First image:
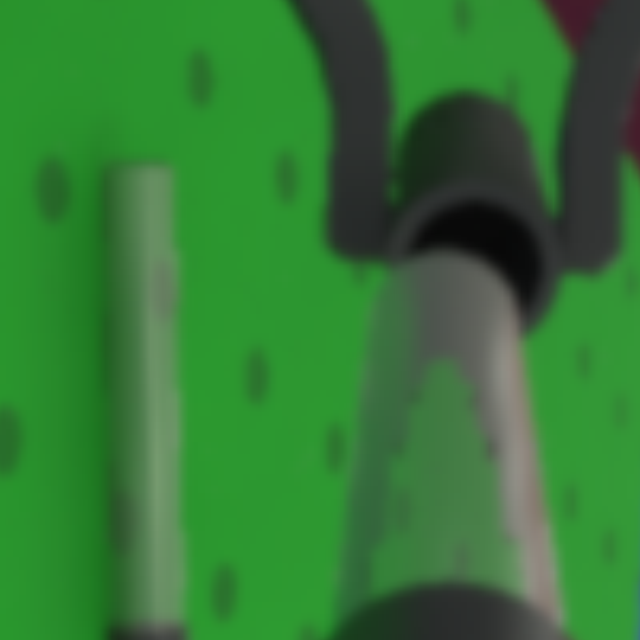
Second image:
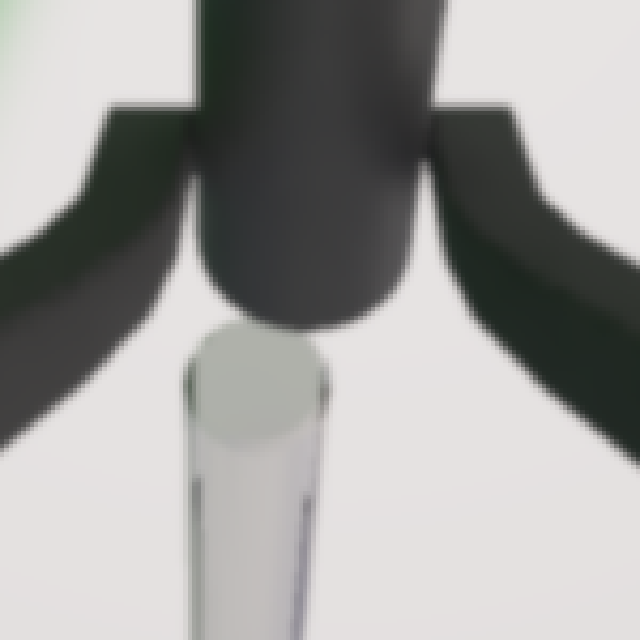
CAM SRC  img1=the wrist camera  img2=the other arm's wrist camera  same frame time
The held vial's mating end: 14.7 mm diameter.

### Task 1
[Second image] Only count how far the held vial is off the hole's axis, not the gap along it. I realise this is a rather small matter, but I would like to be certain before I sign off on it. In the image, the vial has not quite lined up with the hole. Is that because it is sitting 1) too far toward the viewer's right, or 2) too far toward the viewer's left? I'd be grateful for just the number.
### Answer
2
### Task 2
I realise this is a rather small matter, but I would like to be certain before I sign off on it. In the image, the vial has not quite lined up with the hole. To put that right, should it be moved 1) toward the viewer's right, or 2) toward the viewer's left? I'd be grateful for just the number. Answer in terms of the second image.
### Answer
1
